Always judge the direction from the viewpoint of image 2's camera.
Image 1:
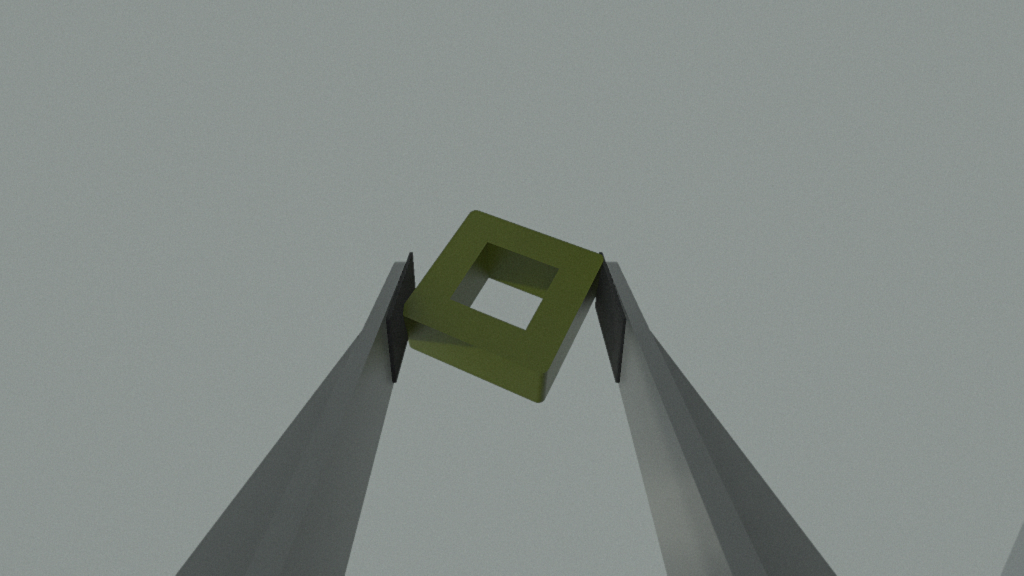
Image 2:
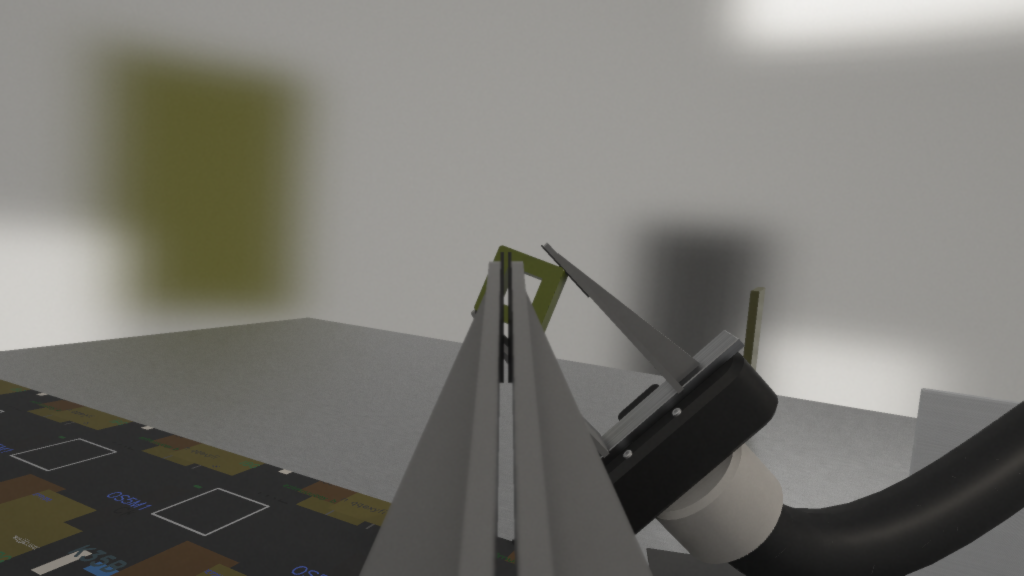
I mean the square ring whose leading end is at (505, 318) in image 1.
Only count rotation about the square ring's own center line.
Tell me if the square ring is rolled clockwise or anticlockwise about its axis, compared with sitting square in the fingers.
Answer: anticlockwise
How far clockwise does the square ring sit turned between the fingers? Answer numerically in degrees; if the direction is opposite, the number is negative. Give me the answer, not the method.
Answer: -25.9
